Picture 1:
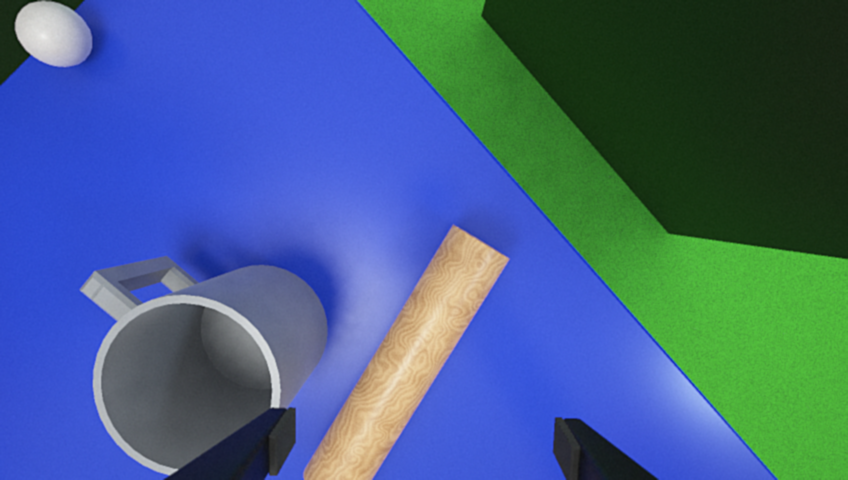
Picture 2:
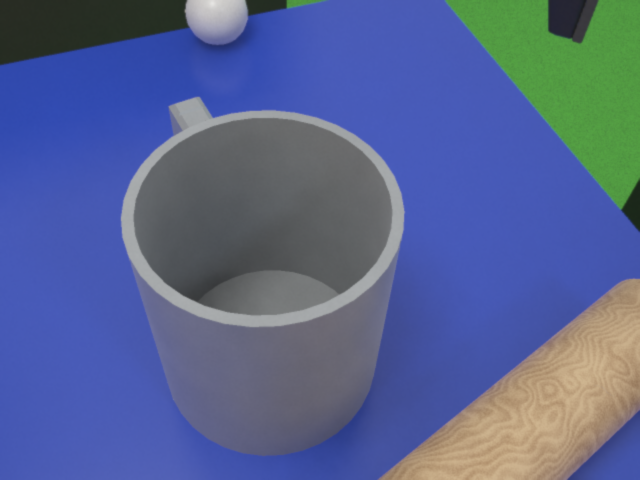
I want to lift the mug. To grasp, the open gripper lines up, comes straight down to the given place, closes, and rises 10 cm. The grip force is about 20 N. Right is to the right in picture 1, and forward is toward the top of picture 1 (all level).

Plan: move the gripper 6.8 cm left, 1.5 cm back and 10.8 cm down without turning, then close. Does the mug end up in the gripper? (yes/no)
yes

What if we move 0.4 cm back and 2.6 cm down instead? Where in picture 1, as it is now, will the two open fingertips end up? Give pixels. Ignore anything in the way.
(319, 397) and (532, 404)

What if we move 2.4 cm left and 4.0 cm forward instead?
(206, 286) and (468, 295)

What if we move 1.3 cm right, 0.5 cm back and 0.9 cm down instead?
(348, 426) and (588, 435)

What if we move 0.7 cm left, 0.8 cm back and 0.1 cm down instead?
(275, 449) and (527, 459)

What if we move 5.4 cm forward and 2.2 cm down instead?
(311, 230) and (537, 237)

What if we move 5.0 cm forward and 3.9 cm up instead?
(230, 274) and (614, 286)

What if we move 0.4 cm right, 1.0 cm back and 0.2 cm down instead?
(314, 454) and (565, 464)

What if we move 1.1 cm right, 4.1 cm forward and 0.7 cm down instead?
(338, 280) and (590, 288)
